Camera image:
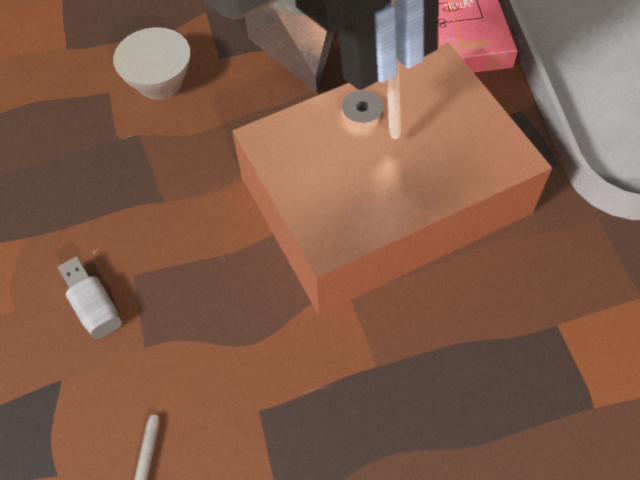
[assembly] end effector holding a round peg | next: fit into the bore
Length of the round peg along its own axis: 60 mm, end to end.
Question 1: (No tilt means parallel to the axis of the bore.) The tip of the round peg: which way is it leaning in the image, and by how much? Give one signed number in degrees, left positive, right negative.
-6°
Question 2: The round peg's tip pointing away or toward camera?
toward
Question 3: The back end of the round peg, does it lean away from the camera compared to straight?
Yes
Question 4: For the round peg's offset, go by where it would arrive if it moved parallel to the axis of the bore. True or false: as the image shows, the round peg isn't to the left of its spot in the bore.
True
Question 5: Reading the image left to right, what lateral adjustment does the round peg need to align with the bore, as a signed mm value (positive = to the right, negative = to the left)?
-13.2 mm
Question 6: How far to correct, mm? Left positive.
13.2 mm
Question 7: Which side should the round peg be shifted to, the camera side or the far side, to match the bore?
The far side, 15.7 mm.
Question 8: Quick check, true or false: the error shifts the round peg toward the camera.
True
